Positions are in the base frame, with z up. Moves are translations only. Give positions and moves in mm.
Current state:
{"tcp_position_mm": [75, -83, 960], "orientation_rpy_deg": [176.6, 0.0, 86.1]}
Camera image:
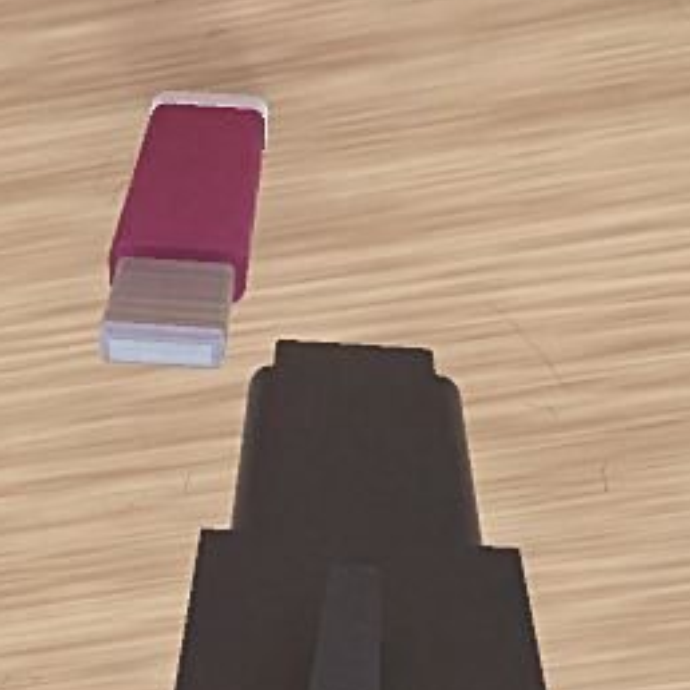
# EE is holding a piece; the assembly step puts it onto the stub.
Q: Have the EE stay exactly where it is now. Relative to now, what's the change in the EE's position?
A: [0, 0, 0]
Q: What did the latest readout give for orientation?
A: [176.6, 0.0, 86.1]
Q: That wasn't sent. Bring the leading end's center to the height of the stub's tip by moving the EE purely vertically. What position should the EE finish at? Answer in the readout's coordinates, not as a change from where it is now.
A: [75, -83, 955]
